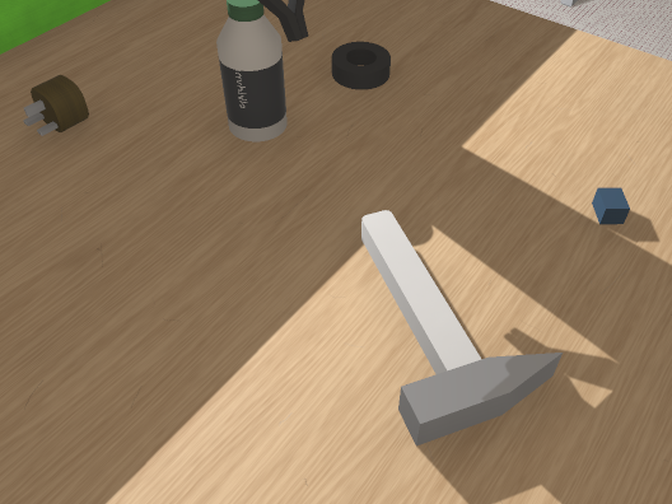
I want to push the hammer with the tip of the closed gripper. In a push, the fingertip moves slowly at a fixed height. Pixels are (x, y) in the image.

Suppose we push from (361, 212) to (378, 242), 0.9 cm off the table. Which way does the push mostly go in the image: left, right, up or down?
down

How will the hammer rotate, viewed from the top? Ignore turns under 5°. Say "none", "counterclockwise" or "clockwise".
none
